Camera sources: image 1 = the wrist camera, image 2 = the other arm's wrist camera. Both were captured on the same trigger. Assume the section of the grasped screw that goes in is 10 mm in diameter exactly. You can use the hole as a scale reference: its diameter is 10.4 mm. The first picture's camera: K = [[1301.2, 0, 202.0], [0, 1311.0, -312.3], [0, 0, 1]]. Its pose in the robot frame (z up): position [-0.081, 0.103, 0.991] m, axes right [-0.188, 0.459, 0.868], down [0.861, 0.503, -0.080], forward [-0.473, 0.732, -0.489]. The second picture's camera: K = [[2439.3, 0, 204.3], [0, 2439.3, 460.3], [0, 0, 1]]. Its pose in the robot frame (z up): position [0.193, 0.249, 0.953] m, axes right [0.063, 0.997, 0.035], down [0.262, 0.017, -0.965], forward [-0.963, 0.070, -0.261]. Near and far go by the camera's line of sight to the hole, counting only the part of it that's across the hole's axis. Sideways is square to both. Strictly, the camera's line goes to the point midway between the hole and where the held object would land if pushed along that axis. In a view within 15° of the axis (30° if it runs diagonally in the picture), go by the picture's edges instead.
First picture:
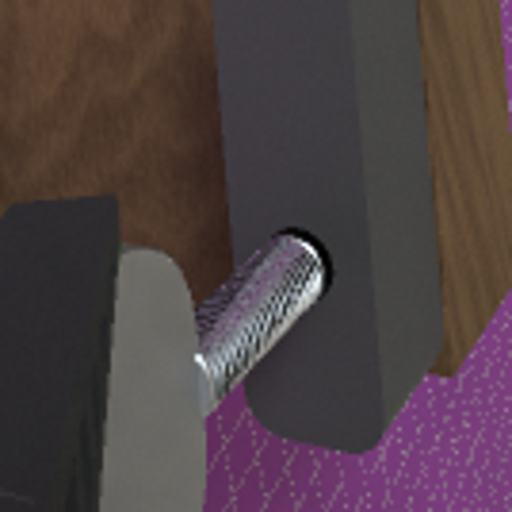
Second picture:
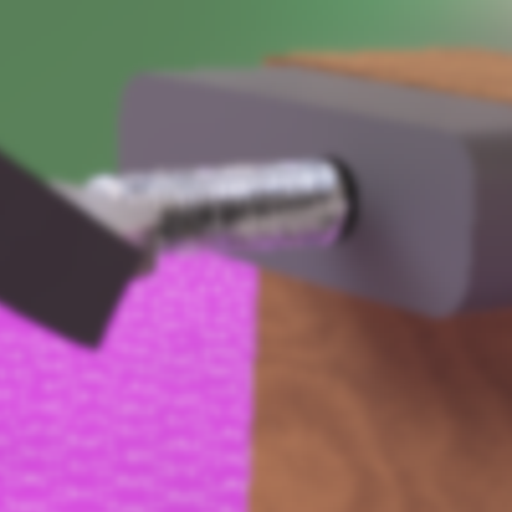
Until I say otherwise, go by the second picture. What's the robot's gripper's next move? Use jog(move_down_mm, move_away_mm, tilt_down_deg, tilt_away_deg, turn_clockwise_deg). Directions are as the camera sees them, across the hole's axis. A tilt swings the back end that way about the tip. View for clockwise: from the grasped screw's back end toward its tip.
jog(-0.2, 0.0, 0, 0, 0)
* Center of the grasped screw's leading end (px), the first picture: [294, 269]
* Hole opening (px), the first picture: [299, 264]
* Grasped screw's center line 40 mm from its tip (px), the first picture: [144, 415]
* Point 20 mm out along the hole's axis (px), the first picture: [233, 329]
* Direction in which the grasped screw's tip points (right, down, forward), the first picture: [0.49, -0.03, 0.87]
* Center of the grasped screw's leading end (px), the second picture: [323, 202]
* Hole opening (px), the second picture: [332, 200]
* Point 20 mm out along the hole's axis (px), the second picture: [199, 210]
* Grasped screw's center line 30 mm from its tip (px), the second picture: [117, 218]
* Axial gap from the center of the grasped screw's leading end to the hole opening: 1.5 mm
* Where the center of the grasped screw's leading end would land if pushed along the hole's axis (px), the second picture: [332, 201]
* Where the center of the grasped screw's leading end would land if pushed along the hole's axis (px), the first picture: [298, 265]
